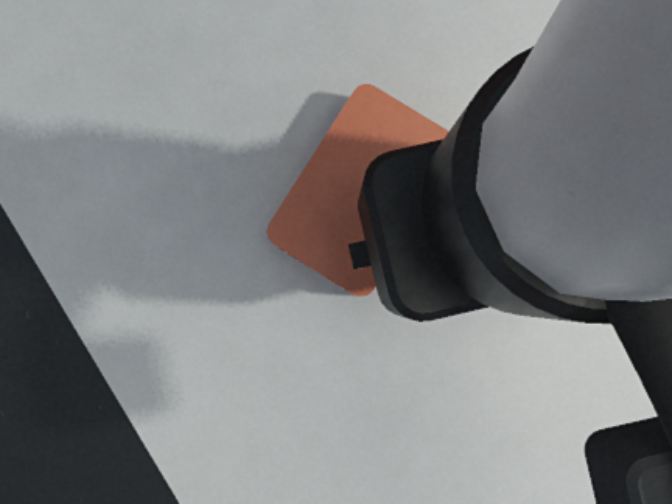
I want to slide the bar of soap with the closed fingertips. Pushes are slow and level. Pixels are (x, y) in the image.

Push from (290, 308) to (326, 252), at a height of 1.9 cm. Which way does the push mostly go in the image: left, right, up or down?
up

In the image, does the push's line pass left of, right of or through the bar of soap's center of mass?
Through it

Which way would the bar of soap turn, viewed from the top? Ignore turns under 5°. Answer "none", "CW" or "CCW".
none
